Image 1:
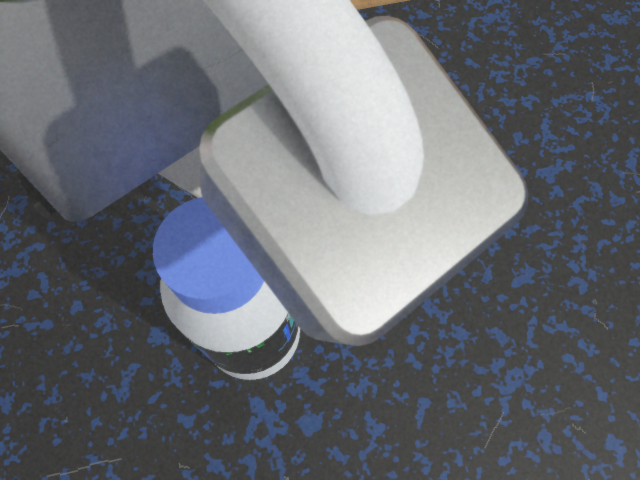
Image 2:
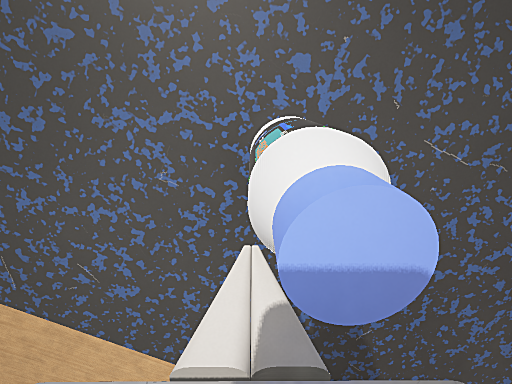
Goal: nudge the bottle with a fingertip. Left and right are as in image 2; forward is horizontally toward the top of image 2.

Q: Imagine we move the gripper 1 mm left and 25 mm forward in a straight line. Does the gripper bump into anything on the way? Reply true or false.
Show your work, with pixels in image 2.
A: Path of the gripper's tip: (251, 256) to (248, 195)
Height above the table: 42 mm to 42 mm
After 12 mm, a finger hits the bottle at (279, 254).
Answer: true
